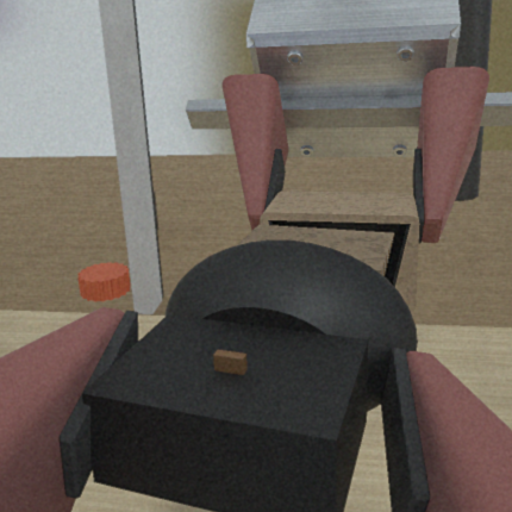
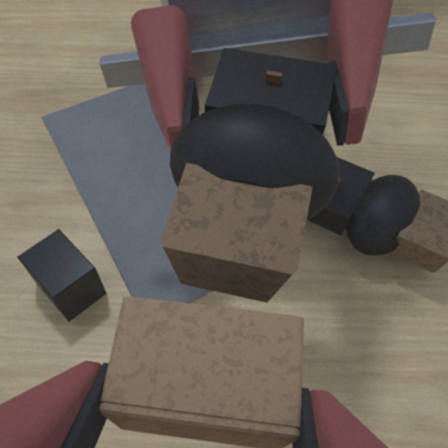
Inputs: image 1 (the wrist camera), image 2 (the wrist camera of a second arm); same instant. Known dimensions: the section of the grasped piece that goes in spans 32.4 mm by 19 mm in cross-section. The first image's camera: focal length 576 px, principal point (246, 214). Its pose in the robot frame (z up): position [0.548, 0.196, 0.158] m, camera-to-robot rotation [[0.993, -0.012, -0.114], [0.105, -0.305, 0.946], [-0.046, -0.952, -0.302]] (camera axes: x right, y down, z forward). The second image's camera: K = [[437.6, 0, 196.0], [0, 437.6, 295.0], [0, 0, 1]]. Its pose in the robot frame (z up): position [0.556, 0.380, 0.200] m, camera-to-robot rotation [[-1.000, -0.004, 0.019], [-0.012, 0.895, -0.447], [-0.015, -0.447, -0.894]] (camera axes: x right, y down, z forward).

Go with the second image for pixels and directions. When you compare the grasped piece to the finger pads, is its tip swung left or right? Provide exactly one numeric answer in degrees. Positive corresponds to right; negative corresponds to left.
-13

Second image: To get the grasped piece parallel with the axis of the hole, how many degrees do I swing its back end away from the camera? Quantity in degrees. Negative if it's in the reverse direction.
0

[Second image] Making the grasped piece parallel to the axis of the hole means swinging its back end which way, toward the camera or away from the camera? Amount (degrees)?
0°

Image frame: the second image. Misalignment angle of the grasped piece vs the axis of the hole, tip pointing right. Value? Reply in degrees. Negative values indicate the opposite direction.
-7

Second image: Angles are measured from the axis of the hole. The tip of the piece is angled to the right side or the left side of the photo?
It is angled to the left side.

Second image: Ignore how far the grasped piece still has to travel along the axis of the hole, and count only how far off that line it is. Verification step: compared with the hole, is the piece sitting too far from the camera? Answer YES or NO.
NO

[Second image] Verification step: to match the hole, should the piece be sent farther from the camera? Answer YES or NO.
YES

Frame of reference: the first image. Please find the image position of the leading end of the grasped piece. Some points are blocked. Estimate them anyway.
(325, 264)

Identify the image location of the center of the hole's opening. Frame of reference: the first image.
(337, 262)

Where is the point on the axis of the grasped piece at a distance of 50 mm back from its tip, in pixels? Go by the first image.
(260, 369)

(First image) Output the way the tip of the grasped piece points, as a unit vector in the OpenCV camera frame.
[0.34, -0.27, 0.90]

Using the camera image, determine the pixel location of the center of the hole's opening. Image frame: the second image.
(211, 327)

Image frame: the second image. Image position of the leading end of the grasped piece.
(224, 278)

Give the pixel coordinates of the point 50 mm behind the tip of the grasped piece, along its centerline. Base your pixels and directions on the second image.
(262, 131)

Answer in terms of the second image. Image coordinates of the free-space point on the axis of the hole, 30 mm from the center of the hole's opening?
(224, 225)

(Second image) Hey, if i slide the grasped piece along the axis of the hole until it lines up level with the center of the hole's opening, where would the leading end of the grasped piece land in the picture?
(219, 322)

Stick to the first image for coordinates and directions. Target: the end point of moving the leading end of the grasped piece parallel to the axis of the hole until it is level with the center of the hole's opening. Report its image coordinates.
(329, 248)
